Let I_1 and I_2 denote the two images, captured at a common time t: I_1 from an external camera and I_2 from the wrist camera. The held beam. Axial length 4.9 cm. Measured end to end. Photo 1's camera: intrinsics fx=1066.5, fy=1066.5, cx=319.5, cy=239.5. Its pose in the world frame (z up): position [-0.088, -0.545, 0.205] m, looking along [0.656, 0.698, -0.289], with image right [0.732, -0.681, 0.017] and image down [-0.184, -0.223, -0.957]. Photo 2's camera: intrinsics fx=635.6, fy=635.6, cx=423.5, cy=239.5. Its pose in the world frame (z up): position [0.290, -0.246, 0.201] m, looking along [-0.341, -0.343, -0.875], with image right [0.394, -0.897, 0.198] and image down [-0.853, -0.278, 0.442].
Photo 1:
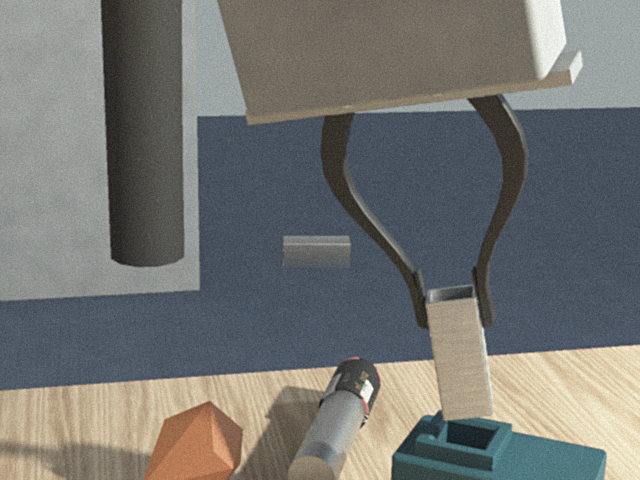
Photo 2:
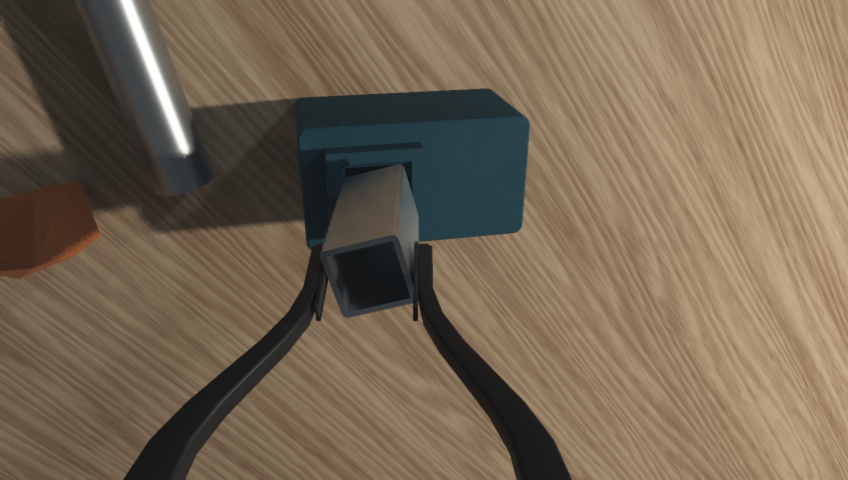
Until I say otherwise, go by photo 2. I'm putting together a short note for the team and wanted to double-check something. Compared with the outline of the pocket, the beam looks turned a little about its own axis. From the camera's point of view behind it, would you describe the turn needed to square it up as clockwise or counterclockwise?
Clockwise

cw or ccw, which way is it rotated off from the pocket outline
ccw

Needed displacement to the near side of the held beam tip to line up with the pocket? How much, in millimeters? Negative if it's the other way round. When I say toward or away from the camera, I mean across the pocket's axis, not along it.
-2.7

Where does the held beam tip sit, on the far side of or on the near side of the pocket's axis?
near side

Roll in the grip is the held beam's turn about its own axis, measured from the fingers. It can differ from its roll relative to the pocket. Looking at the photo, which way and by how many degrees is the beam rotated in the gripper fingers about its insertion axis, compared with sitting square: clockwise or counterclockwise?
counterclockwise, 15°

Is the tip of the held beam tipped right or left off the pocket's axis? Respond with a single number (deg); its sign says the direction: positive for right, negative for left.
11

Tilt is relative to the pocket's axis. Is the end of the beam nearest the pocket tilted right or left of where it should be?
right
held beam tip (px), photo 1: (468, 408)
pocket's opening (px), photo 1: (464, 432)
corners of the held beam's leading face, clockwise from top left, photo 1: (444, 401), (493, 396), (493, 415), (442, 420)
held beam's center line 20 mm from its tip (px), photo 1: (461, 362)
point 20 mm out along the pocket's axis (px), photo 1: (467, 386)
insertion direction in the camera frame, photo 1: [-0.02, 0.96, 0.29]
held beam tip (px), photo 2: (381, 199)
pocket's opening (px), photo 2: (377, 196)
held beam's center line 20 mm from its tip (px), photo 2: (376, 227)
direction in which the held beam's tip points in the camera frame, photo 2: [0.00, -0.45, 0.89]
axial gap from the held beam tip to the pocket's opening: 9.3 mm
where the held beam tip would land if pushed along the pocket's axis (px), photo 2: (377, 188)
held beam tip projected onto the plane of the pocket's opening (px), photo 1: (467, 429)
